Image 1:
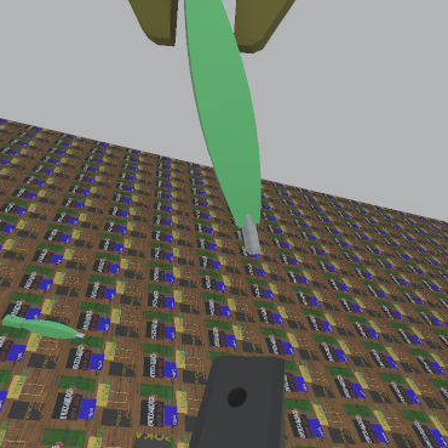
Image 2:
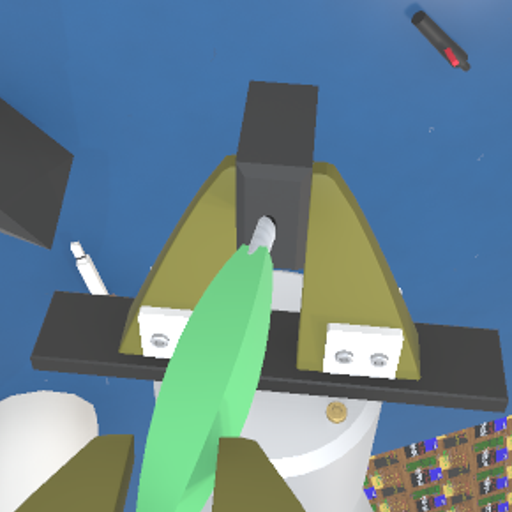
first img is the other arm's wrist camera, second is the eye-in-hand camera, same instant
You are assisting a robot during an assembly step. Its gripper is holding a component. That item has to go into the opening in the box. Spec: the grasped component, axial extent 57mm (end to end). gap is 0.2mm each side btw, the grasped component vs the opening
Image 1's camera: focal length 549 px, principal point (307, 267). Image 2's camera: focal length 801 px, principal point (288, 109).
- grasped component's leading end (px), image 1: (253, 250)
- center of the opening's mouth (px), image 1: (237, 396)
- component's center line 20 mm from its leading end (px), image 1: (230, 138)
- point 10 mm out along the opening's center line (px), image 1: (234, 341)
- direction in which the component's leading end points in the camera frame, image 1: [0.16, 0.91, 0.37]
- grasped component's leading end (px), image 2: (267, 227)
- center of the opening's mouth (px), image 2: (267, 225)
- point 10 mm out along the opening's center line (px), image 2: (262, 270)
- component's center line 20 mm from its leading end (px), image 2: (225, 342)
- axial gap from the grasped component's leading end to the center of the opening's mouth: 17.1 mm
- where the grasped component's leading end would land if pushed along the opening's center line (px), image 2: (277, 145)
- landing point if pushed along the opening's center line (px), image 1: (255, 333)

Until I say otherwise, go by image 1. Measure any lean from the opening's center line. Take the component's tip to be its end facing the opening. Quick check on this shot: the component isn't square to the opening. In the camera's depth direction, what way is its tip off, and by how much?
Toward the camera, 2.0°

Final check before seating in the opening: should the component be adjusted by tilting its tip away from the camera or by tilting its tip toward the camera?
It should be adjusted by tilting its tip 2.0° away from the camera.

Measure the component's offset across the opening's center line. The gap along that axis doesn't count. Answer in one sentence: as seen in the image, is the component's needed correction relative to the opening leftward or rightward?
Its needed correction is leftward.

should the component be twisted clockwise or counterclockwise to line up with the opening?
clockwise

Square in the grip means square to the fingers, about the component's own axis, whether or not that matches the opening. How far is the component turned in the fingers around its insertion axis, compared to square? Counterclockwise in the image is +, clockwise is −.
13.9°

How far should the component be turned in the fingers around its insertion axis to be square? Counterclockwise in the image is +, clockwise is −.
-13.9°

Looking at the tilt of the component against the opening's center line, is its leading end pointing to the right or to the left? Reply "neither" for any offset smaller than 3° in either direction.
right

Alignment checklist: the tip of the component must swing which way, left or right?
left

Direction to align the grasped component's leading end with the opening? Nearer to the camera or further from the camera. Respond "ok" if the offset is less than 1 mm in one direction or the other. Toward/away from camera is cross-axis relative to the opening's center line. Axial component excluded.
nearer

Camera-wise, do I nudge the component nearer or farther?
nearer
